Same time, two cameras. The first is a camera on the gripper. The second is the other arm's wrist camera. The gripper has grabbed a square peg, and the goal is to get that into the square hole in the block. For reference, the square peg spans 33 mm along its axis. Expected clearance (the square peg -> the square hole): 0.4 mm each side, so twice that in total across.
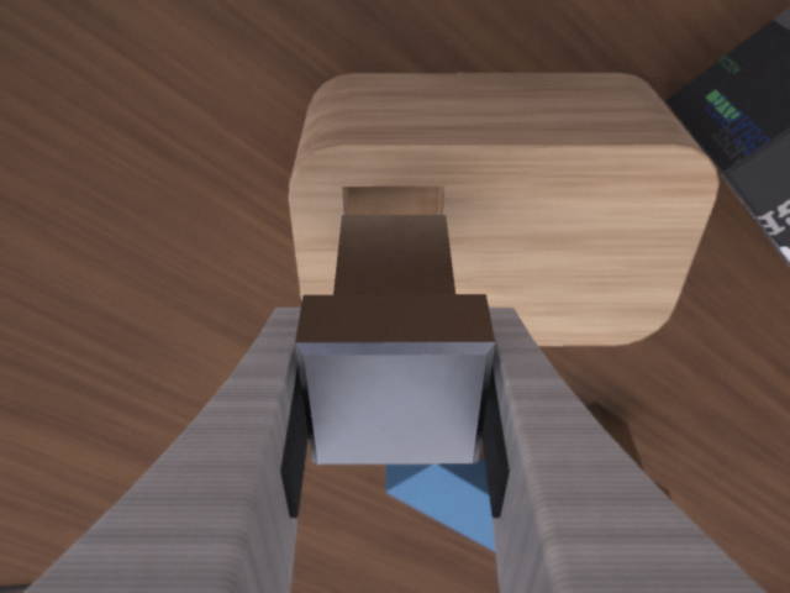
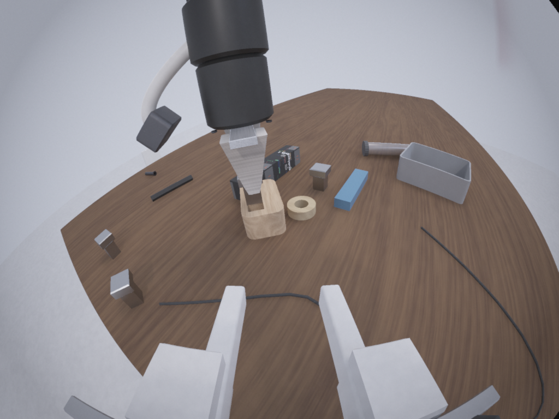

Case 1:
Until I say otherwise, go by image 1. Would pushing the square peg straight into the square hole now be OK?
Yes. It's lined up and straight, so guide it straight in.

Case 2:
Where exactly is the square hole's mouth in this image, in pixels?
(393, 229)

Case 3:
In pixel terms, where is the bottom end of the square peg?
(393, 257)

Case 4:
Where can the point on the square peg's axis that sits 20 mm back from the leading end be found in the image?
(394, 342)

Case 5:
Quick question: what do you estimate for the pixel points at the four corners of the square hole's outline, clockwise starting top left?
(341, 186), (444, 186), (440, 267), (347, 268)

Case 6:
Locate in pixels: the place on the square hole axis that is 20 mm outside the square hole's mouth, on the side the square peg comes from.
(393, 304)

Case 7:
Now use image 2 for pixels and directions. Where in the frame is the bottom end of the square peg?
(254, 199)

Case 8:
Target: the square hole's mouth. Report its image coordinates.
(255, 205)

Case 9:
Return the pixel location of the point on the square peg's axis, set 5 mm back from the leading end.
(253, 195)

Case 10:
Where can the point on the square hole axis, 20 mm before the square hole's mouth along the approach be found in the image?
(252, 189)

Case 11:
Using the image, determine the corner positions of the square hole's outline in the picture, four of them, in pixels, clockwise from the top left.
(247, 203), (262, 200), (264, 208), (248, 212)

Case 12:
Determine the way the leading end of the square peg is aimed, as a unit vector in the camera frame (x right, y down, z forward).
[0.12, 0.79, 0.60]

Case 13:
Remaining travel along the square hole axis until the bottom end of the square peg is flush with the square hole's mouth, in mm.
8 mm

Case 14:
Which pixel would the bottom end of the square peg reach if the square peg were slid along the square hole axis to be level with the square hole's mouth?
(255, 205)

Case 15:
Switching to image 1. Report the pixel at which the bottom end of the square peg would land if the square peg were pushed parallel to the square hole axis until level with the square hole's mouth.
(393, 229)
